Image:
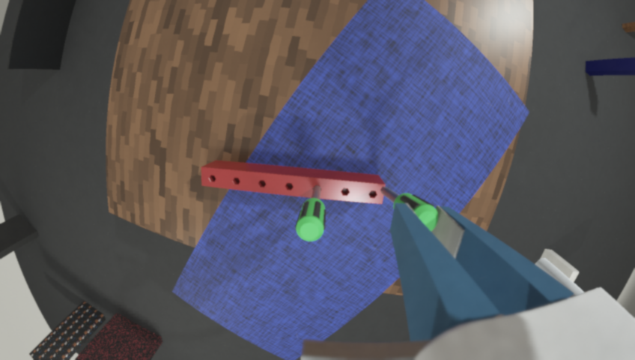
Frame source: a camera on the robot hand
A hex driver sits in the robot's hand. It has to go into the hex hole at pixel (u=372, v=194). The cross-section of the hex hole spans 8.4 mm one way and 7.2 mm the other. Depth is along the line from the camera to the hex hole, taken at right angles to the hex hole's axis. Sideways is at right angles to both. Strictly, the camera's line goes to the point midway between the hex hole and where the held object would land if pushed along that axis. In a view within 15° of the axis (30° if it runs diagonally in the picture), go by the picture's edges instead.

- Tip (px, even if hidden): (383,190)
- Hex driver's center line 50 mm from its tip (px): (400,201)
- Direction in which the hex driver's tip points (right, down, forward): [0.02, -0.13, 0.99]
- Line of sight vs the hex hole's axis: 21°
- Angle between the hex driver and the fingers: 8°
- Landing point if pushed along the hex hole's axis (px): (381,186)
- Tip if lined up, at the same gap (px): (374,197)

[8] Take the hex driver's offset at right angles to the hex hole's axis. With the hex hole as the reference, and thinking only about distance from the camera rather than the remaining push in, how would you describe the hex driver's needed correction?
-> Further from the camera

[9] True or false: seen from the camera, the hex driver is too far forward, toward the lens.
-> True

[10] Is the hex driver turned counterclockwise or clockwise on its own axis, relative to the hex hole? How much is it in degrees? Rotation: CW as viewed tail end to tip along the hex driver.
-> Hard to tell from this view: somewhere between 13° clockwise and 19° counterclockwise. A closer look or another angle would help.

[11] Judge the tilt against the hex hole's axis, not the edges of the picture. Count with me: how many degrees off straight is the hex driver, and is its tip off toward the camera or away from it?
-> 5 degrees, away from the camera.

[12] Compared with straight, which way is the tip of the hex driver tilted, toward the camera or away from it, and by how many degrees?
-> Away from the camera, 5°

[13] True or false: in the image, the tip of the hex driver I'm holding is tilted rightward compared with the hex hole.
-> False

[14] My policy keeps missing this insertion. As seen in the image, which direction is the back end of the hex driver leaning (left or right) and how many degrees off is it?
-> Right, 6 degrees
